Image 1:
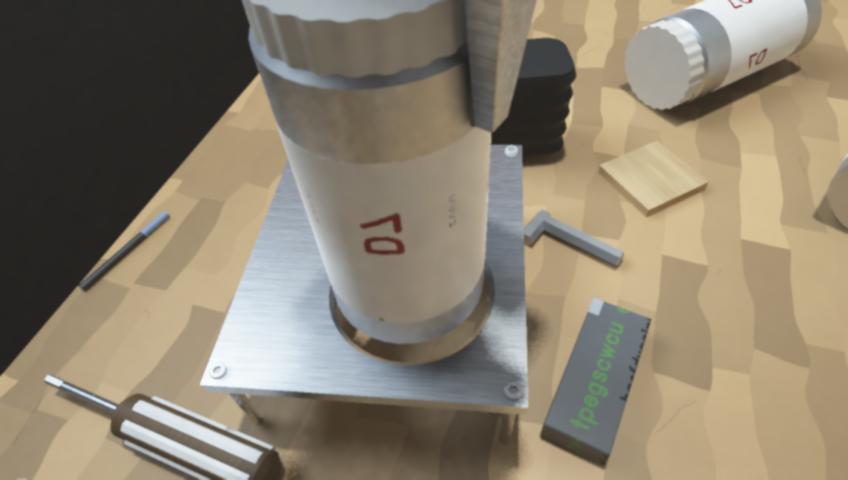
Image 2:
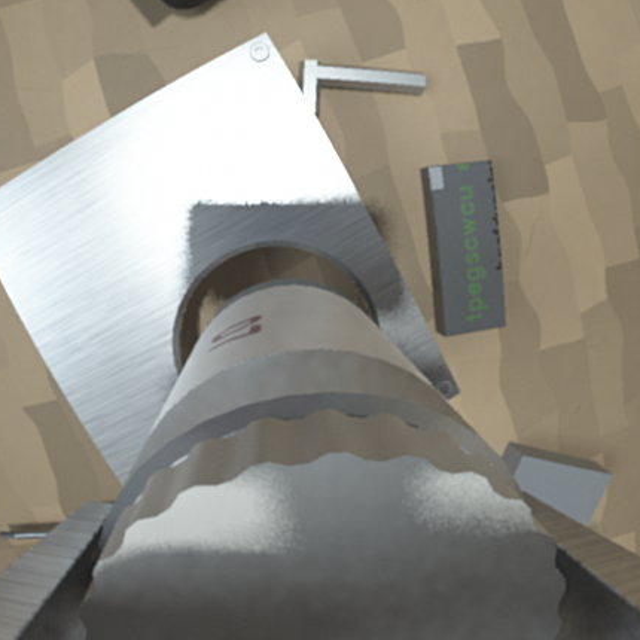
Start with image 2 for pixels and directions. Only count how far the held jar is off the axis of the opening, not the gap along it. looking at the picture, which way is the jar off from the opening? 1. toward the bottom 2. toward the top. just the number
1

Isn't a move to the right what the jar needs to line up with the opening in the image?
No
